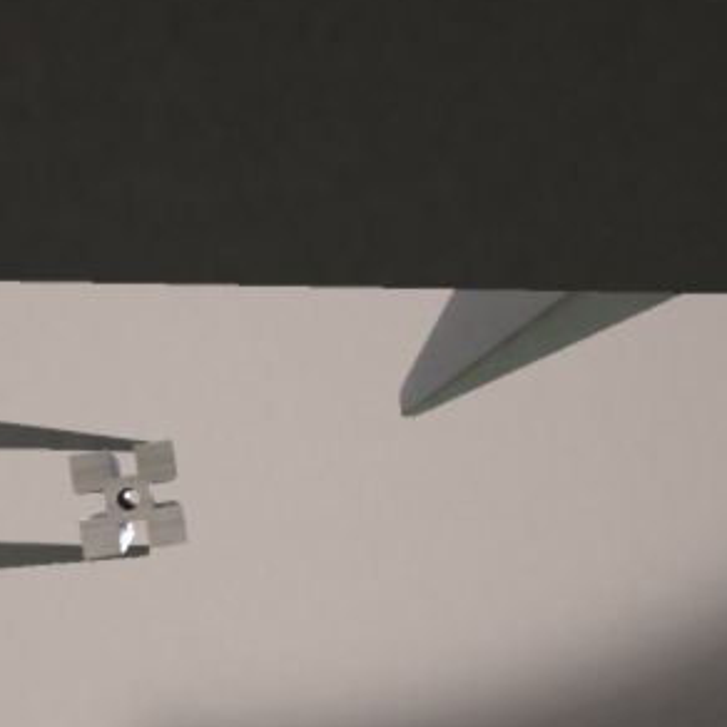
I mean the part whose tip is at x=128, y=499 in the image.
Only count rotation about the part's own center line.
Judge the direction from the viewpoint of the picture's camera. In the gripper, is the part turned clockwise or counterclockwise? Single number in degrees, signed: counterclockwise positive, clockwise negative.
+11
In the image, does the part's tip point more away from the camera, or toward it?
Toward
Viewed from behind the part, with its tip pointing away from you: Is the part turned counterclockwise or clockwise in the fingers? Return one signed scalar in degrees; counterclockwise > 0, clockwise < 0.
-11
